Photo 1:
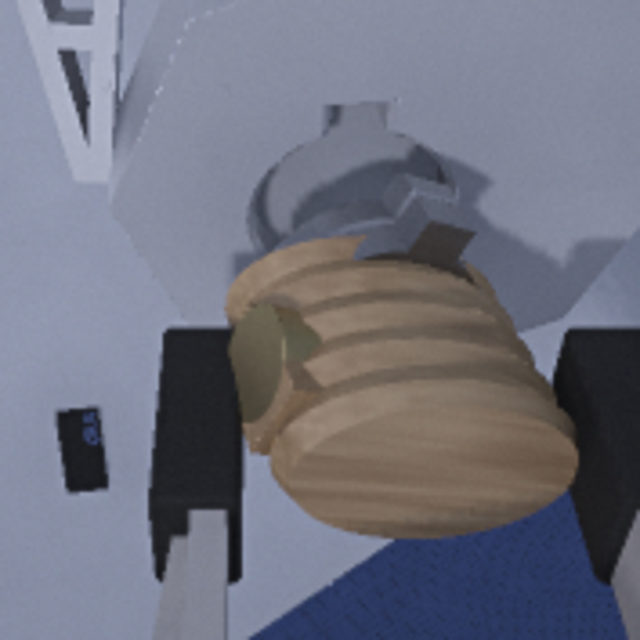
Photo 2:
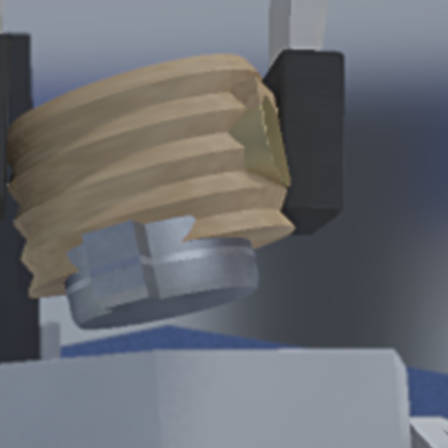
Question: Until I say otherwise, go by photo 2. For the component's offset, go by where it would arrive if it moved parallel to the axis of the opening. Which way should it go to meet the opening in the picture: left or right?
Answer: Left
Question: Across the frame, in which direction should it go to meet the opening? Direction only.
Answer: left
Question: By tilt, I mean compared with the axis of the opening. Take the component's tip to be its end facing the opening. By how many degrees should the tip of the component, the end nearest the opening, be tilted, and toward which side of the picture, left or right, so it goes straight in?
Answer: 8.2° to the left
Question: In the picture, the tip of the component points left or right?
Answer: right
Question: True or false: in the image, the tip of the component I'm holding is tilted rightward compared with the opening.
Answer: True
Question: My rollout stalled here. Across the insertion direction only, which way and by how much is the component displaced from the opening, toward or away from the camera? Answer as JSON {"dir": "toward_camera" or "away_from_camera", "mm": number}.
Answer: {"dir": "away_from_camera", "mm": 1.5}
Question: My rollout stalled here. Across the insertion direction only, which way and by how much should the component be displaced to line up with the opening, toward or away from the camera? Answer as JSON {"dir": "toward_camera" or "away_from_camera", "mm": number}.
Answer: {"dir": "toward_camera", "mm": 1.5}
